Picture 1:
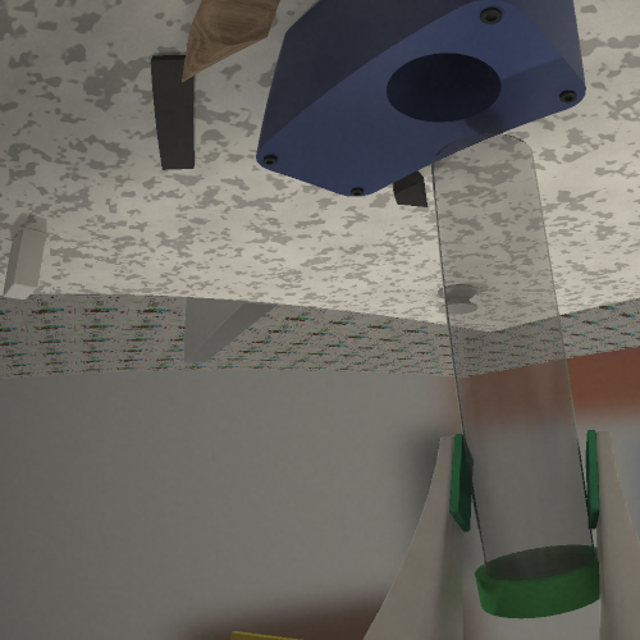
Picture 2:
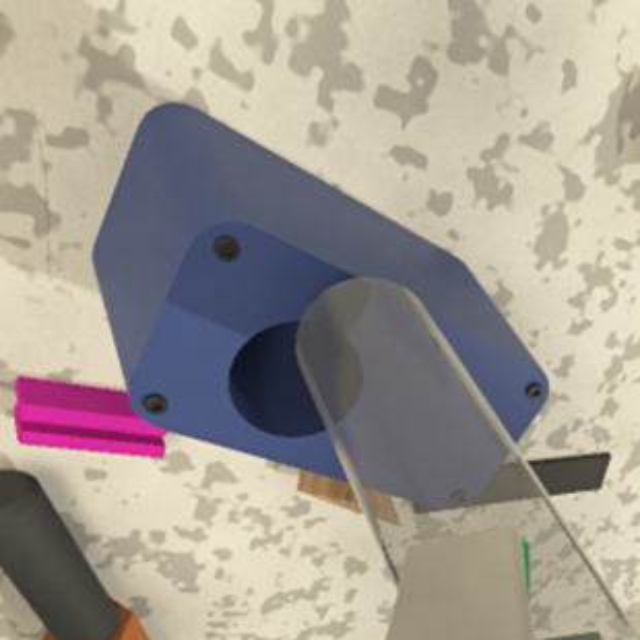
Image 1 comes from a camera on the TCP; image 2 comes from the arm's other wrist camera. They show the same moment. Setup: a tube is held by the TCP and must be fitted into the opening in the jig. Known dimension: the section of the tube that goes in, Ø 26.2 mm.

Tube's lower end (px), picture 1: (481, 159)
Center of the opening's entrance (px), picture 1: (443, 90)
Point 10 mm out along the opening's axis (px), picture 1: (442, 120)
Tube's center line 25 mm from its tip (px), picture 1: (492, 242)
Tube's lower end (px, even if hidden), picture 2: (365, 343)
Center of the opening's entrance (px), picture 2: (298, 382)
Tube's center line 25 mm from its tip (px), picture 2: (404, 414)
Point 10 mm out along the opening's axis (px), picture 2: (311, 411)
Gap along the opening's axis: 12 mm
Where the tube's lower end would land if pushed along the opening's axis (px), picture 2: (347, 310)
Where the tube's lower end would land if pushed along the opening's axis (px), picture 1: (481, 124)
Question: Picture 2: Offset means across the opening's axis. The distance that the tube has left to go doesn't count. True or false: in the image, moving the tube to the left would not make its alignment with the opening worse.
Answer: True
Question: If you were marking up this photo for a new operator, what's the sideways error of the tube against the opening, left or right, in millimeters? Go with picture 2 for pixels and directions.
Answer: Right, 15 mm
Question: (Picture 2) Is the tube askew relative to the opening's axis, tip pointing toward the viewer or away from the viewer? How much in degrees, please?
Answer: Away, 5°
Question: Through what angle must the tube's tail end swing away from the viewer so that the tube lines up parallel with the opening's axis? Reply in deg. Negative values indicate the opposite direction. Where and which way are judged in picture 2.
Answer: 5
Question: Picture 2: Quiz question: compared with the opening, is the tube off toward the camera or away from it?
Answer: Toward it
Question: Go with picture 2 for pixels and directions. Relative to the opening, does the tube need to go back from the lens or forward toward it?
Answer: Back from the lens, 10 mm.
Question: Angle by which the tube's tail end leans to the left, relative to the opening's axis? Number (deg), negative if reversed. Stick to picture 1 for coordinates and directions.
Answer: -5
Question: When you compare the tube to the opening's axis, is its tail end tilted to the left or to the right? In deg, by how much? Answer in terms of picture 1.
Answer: Right, 5°
